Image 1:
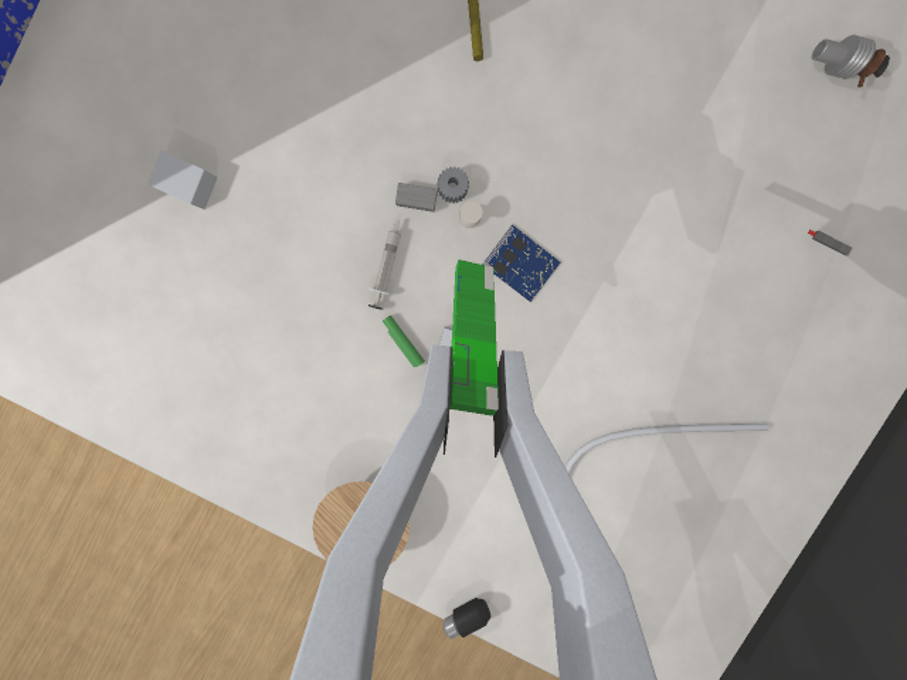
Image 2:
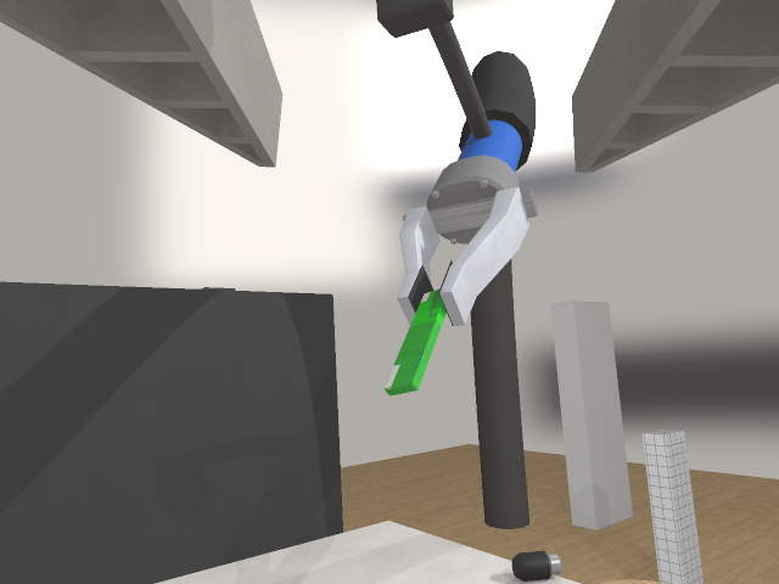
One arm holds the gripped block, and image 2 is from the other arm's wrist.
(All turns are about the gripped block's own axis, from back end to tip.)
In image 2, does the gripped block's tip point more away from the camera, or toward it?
toward
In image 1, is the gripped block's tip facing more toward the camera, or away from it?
away
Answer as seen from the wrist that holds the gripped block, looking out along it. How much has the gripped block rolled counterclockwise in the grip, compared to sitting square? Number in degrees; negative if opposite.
-11
